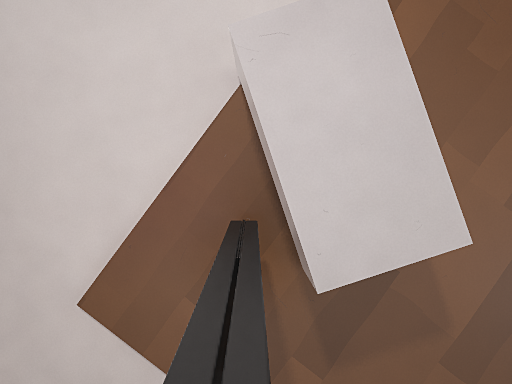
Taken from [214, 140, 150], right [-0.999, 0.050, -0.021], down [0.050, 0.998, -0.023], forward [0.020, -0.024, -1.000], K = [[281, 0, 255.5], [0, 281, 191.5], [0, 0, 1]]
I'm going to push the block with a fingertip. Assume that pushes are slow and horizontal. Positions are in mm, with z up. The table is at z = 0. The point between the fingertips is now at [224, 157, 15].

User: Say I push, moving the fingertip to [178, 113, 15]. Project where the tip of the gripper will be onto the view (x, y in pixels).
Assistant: [335, 137]

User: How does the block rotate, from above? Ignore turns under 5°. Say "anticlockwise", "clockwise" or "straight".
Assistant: straight

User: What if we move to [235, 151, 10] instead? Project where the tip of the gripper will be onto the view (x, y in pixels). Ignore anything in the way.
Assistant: [222, 221]

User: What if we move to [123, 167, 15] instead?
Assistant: [458, 244]

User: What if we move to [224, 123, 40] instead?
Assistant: [236, 154]
